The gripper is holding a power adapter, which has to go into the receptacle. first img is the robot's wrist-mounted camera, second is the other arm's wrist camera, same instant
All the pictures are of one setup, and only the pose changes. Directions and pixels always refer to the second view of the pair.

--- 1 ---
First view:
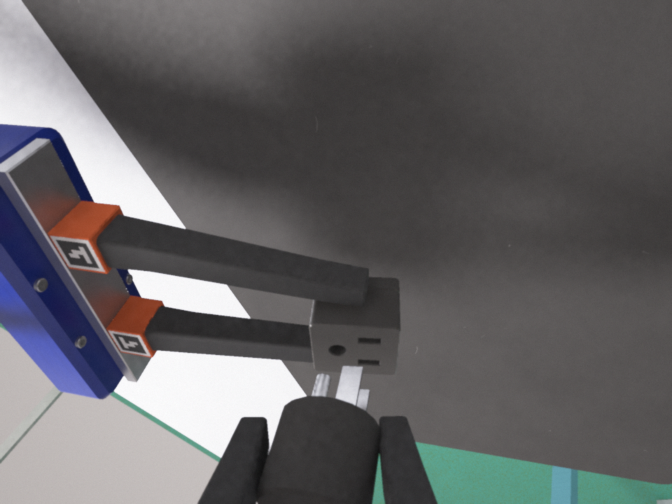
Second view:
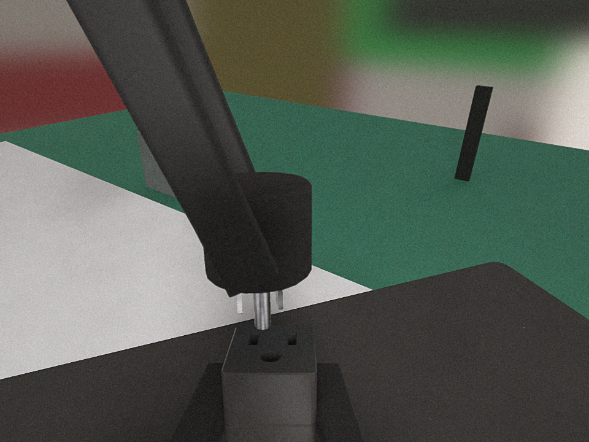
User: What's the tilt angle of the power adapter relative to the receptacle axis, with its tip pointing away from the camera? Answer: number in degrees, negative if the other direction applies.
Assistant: 7

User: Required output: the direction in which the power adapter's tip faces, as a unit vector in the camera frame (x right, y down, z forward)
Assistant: [0.01, 0.94, 0.33]

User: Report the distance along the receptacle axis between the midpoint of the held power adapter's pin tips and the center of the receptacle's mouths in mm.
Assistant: 12.4 mm

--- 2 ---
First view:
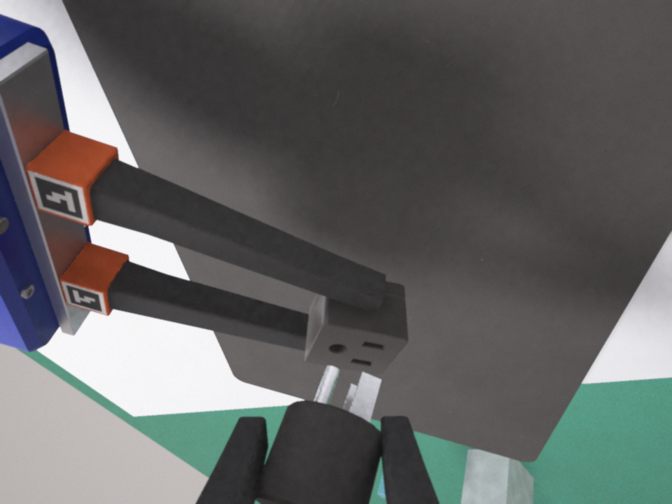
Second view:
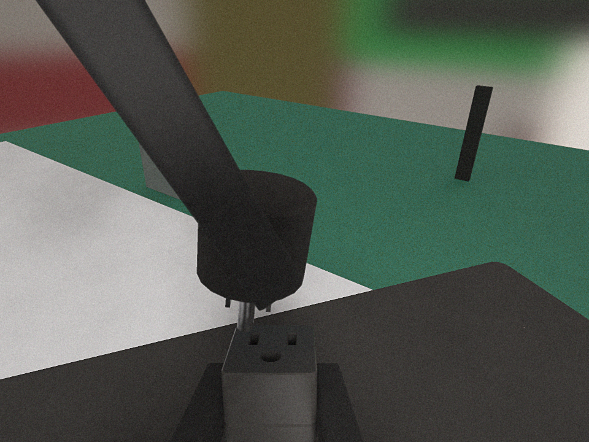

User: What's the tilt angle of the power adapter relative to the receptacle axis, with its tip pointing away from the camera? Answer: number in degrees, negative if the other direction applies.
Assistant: 15

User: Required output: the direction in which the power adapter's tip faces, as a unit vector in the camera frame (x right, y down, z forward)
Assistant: [-0.13, 0.89, 0.44]

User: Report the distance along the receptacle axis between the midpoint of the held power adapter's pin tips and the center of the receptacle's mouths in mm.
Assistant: 12.7 mm
